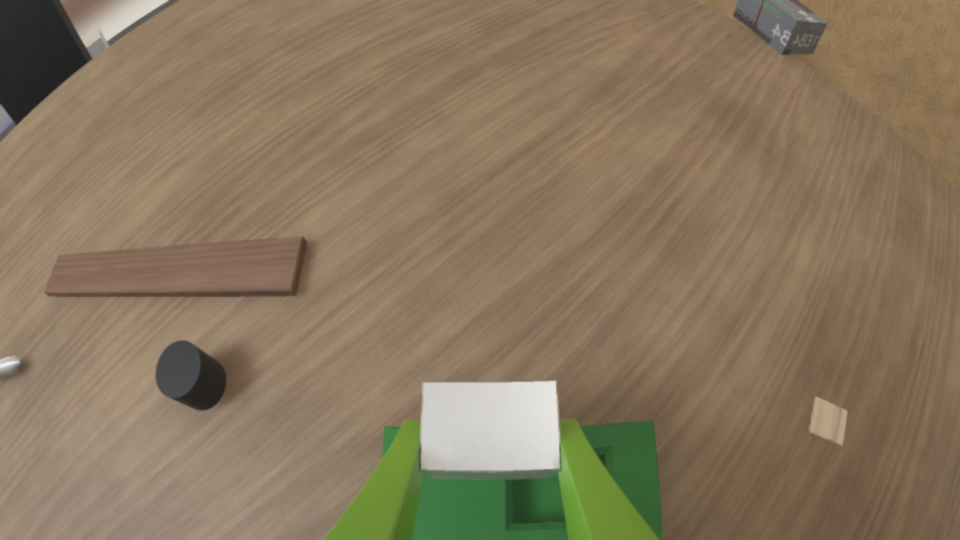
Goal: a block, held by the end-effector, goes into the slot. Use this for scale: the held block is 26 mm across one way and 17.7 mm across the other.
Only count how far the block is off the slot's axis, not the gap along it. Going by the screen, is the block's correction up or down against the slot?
The correction is down on the screen.
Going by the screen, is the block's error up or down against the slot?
The error is up on the screen.
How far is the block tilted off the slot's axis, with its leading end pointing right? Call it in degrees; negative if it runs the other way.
0
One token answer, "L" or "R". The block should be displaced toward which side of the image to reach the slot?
R
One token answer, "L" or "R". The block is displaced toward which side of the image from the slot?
L
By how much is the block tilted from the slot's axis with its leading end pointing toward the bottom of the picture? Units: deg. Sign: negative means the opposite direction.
1
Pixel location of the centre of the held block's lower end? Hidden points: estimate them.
[490, 444]
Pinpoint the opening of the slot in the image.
[561, 489]
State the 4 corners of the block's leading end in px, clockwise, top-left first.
[437, 408], [542, 407], [545, 478], [435, 479]
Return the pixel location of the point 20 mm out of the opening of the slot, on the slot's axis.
[574, 487]
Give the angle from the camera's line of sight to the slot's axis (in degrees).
9°
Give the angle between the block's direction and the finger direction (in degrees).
46°
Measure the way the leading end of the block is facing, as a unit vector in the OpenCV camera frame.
[0.03, 0.51, 0.86]
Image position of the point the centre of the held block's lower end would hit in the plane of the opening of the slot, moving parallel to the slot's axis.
[490, 452]
